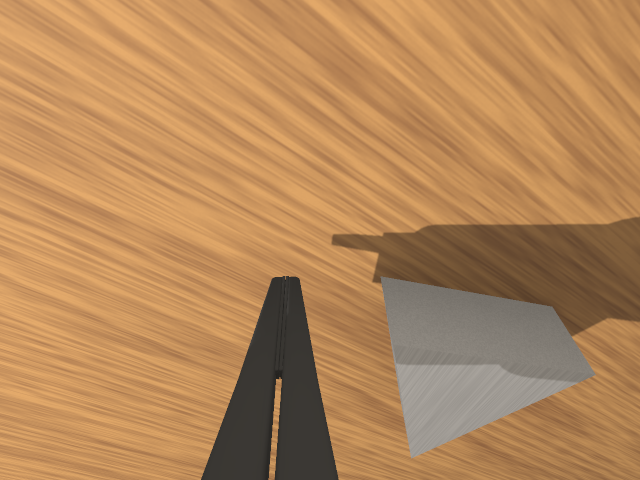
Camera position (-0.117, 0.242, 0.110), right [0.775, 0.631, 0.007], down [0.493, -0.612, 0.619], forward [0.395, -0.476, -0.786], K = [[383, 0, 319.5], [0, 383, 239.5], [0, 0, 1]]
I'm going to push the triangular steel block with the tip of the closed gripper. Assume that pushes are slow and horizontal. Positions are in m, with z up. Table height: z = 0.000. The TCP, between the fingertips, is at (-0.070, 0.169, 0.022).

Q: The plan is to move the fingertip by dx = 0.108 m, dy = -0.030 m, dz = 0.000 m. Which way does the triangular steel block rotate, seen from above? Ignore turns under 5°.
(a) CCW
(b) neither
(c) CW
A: a

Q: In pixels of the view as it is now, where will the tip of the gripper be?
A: (436, 421)

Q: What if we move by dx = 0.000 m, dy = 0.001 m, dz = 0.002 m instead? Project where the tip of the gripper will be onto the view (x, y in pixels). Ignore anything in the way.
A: (288, 284)

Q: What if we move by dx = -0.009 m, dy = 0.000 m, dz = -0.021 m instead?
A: (269, 228)

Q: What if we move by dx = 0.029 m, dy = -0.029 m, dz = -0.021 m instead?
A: (304, 313)
